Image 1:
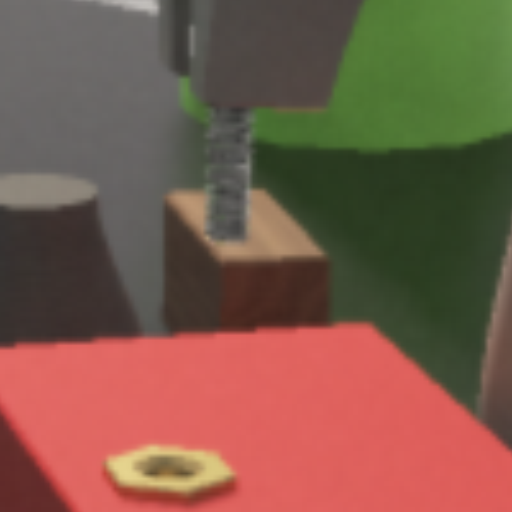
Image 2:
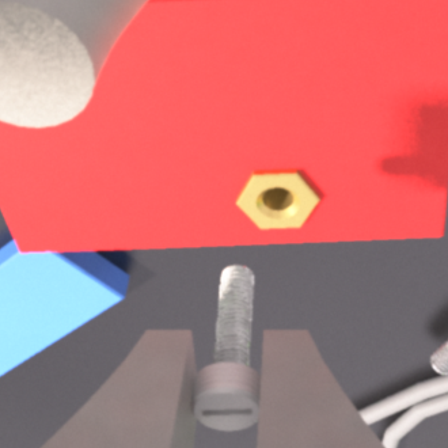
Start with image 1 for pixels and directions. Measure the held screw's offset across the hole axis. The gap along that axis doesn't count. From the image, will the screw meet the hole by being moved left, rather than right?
Yes
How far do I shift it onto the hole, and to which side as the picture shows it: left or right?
7 mm to the left
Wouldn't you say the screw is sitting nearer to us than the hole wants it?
No
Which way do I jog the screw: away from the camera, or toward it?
toward
